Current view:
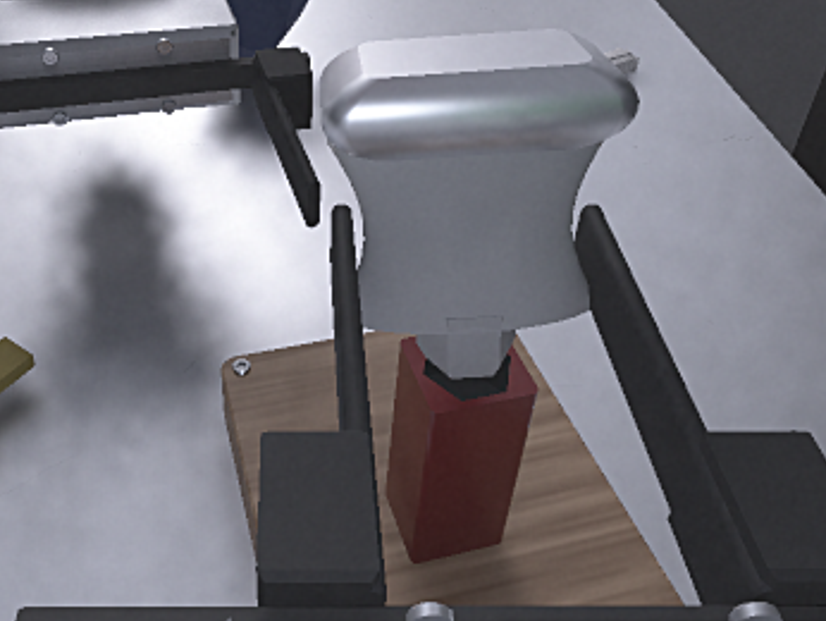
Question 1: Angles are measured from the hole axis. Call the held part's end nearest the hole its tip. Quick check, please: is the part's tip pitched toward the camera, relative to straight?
Yes

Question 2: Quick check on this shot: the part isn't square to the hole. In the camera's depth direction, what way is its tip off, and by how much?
Toward the camera, 8°

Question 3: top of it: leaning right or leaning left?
left

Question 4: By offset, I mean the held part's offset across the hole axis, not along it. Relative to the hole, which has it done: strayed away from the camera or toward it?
toward

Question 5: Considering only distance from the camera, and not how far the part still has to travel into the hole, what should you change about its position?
Move it farther from the camera

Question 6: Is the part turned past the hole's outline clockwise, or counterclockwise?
clockwise

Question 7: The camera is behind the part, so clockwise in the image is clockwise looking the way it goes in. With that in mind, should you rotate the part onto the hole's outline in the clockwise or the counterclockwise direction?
Rotate it in the counterclockwise direction.
